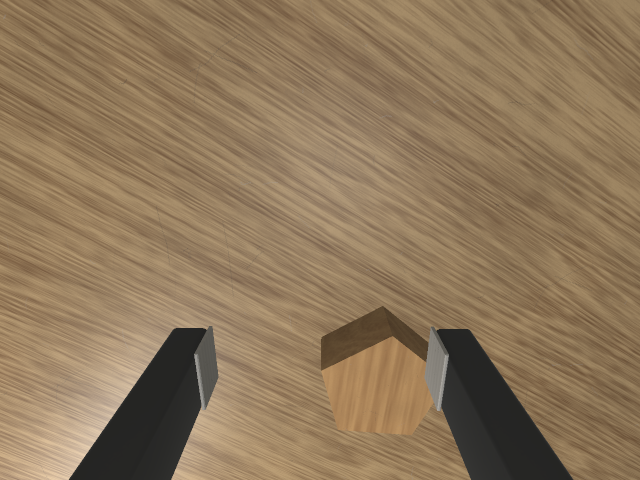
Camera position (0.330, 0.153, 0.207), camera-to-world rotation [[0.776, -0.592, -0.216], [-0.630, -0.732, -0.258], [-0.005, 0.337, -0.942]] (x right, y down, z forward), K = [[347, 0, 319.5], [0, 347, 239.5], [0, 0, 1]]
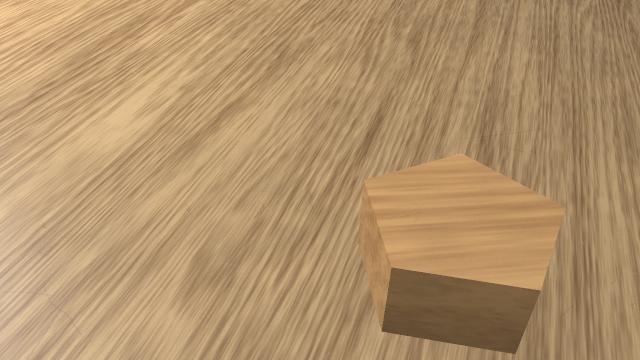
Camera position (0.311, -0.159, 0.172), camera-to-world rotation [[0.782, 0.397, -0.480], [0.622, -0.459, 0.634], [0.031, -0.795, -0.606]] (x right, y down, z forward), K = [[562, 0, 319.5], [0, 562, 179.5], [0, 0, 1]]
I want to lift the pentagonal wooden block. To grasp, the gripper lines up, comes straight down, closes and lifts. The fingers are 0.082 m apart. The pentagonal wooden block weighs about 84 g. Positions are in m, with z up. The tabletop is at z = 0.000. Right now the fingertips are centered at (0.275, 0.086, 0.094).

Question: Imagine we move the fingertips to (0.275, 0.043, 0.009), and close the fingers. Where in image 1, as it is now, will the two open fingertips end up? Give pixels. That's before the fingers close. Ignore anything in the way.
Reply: (300, 312) and (426, 312)

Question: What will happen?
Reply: It slips out as the fingers close.

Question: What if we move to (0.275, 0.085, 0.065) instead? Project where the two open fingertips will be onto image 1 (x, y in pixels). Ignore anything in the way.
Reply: (235, 312) and (410, 313)

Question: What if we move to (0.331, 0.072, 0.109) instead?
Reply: (356, 321) and (609, 321)
